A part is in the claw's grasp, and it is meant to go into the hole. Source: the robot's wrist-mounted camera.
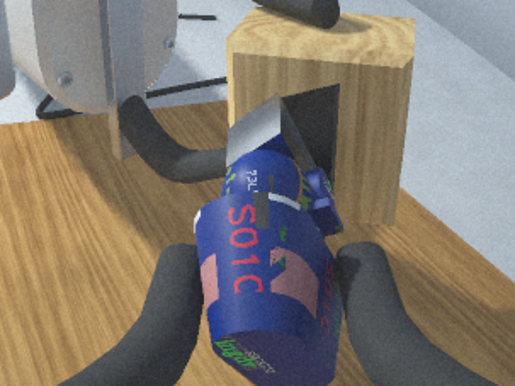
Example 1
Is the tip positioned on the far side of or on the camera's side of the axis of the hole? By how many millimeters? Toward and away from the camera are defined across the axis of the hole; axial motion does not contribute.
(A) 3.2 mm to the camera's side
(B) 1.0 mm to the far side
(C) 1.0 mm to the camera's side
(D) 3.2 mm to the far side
A
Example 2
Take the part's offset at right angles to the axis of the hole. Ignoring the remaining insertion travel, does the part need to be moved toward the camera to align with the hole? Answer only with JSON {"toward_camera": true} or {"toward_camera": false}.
{"toward_camera": false}
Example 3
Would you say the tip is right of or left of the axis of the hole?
Left
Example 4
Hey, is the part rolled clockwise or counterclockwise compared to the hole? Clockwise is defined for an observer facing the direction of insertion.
Counterclockwise
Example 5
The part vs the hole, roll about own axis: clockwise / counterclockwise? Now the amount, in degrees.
Counterclockwise, 19.6°
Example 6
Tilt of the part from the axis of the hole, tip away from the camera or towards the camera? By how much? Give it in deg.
Towards, 9.5°
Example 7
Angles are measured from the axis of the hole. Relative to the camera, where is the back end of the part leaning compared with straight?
Away from the camera
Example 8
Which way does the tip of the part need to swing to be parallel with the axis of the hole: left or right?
Right
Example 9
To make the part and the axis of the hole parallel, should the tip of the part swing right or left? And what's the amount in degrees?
Right, 18.2°
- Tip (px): (273, 134)
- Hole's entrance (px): (301, 142)
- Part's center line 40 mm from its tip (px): (276, 327)
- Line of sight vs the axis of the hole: 32.7°
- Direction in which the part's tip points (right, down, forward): [0.00, -0.59, 0.80]
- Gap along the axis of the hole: 6.4 mm
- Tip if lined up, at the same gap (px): (295, 158)
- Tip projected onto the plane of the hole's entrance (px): (281, 118)
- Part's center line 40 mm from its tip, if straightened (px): (201, 279)
